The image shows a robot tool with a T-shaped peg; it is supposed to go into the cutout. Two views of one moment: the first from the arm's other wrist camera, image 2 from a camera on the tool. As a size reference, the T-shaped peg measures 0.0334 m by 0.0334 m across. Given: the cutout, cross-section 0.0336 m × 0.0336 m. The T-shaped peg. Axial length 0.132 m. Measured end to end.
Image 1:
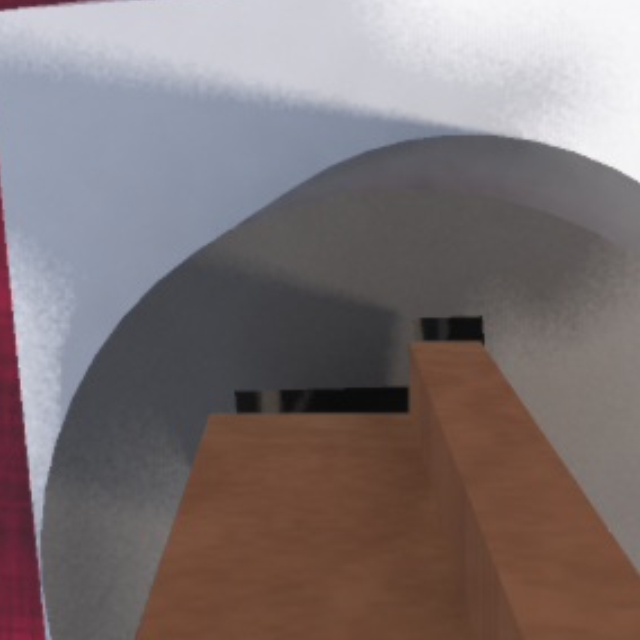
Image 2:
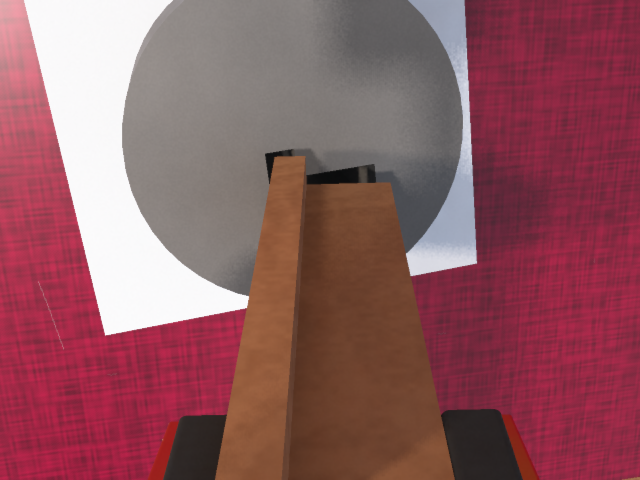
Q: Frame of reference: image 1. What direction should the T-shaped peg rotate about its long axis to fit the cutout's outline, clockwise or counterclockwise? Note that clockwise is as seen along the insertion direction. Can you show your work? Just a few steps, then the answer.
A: Across its tip, its midline runs from [209, 477] to [480, 477]
Matched to the cutout, that would run from [210, 487] to [480, 467]
So it's rolled about 4° clockwise
Answer: counterclockwise
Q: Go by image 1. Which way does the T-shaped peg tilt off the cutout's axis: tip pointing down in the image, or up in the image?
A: down
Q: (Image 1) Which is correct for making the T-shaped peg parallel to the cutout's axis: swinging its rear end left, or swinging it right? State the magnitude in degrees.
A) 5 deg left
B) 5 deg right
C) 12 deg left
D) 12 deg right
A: C
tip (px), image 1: [345, 477]
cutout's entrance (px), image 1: [364, 447]
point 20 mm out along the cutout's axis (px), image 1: [333, 497]
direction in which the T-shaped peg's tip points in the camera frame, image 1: [0.00, 0.00, 1.00]
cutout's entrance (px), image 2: [325, 197]
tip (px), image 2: [334, 208]
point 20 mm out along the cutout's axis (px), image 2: [339, 215]
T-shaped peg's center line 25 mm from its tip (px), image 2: [334, 244]
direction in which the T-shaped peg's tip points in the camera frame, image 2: [0.01, -0.43, 0.90]
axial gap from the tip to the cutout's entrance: 12.6 mm
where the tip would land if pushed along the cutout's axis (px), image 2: [325, 197]
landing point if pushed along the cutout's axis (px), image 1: [364, 447]
